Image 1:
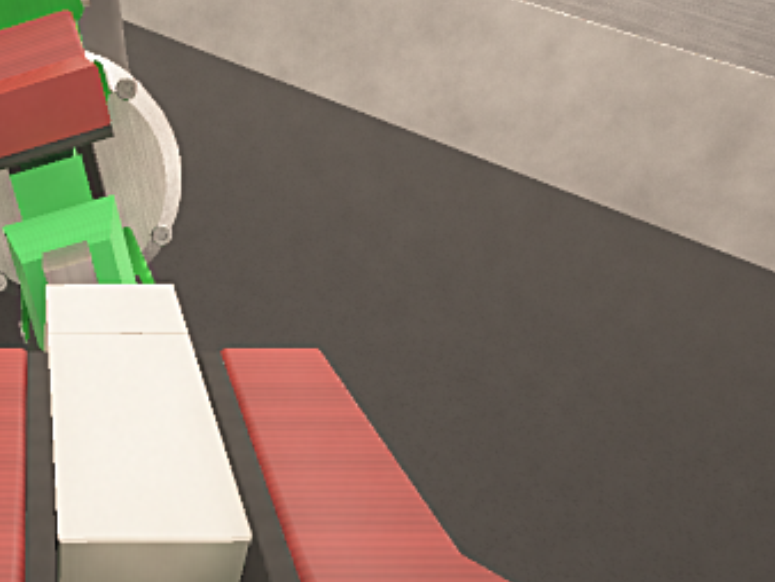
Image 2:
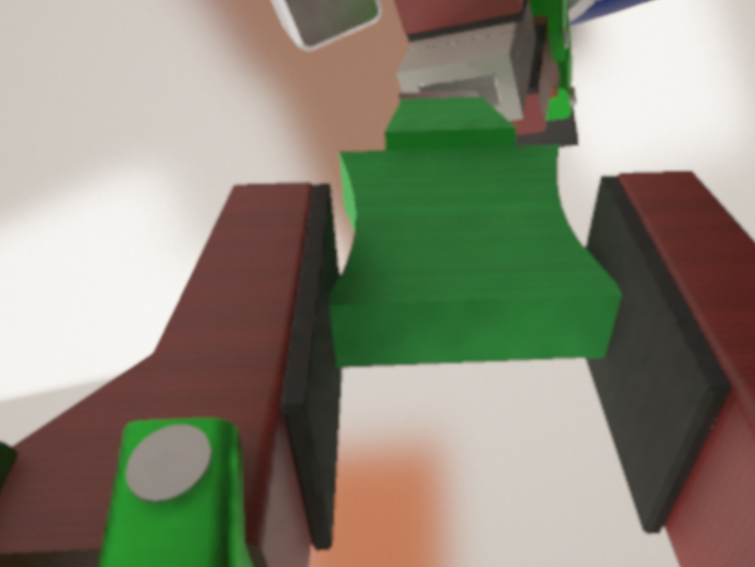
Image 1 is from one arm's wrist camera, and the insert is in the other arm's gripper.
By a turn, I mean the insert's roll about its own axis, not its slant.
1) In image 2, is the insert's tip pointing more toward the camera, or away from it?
Away
